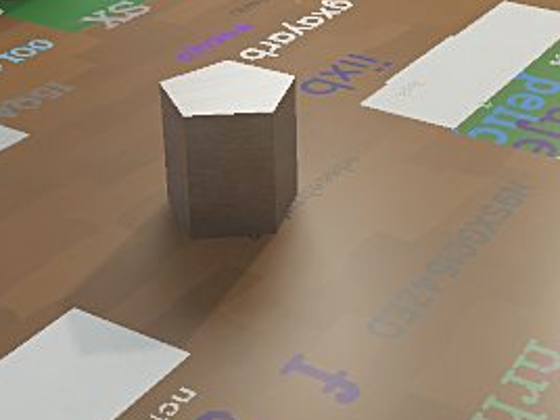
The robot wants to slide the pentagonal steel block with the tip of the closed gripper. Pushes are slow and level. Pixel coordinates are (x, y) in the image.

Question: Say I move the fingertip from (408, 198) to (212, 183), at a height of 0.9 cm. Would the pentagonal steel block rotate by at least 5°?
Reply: Yes.
